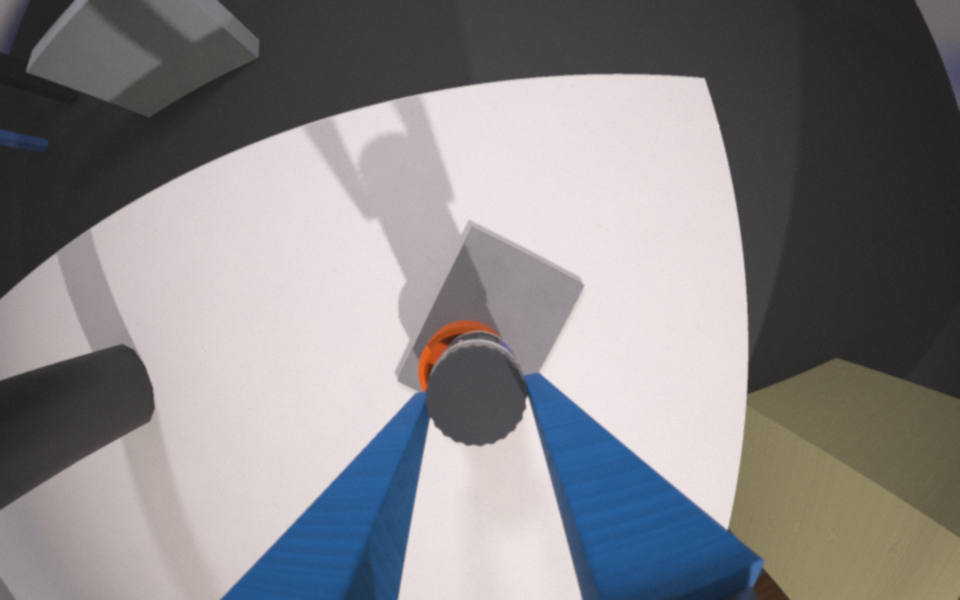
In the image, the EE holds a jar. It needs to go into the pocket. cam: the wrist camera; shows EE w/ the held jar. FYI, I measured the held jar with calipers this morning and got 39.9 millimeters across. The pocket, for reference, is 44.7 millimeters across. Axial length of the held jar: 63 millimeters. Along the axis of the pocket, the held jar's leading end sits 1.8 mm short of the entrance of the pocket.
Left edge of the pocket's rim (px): x=424, y=369
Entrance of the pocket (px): x=464, y=373
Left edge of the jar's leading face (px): x=445, y=364
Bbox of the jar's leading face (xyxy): [445, 334, 512, 399]
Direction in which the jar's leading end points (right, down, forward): [0.01, -0.02, 1.00]
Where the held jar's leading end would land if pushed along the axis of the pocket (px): x=478, y=366
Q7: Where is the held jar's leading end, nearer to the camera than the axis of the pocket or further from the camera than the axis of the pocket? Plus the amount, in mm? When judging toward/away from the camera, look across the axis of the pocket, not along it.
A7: Nearer, 4.5 mm
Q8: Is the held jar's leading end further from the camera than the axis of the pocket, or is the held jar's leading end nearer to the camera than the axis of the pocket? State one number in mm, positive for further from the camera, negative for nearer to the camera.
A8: -4.5
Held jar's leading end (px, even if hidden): x=478, y=367
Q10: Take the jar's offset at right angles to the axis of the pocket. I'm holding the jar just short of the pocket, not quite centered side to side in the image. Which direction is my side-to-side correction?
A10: Leftward.
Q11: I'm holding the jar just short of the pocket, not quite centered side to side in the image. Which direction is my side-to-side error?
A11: Rightward.
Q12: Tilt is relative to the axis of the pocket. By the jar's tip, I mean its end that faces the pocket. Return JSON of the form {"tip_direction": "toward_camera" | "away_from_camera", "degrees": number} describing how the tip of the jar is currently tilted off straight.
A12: {"tip_direction": "away_from_camera", "degrees": 5.3}
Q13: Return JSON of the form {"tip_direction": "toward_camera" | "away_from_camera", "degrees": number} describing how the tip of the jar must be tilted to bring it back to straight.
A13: {"tip_direction": "toward_camera", "degrees": 5.3}
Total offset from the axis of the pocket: 8.5 mm
